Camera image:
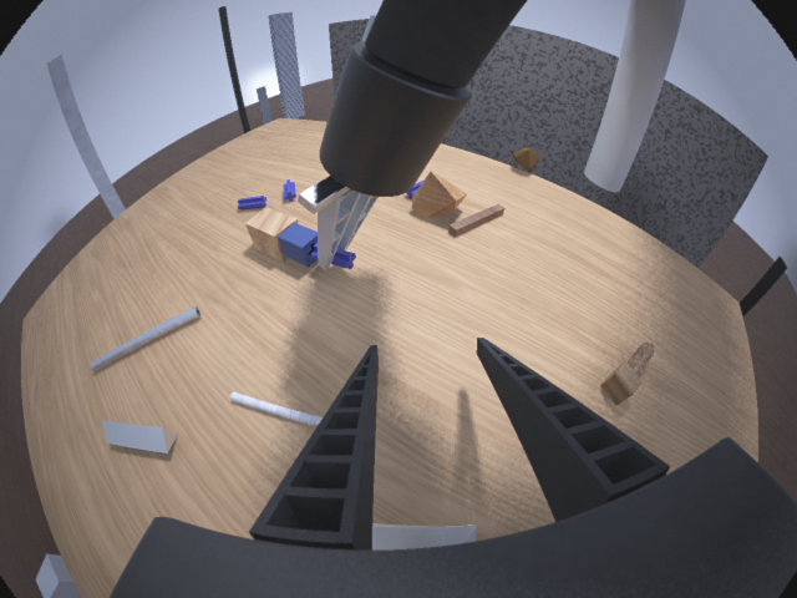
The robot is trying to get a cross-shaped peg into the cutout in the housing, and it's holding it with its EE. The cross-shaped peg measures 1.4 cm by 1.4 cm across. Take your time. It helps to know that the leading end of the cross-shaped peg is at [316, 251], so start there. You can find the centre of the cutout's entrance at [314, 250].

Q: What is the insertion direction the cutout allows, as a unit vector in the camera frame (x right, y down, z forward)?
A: [-0.85, -0.43, 0.30]
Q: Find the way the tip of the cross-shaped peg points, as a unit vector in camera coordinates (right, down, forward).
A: [-0.89, -0.32, 0.31]
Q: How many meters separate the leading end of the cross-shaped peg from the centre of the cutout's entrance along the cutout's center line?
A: 0.0028 m
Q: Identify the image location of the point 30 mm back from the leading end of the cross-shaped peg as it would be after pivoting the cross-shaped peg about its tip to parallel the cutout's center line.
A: [344, 263]
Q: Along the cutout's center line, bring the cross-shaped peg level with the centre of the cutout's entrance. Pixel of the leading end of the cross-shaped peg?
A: [314, 250]
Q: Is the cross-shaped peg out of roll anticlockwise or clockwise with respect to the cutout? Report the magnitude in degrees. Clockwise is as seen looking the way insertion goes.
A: Hard to tell from this view: somewhere between 22 degrees clockwise and 7 degrees anticlockwise. I'd look again from closer, or from another side.
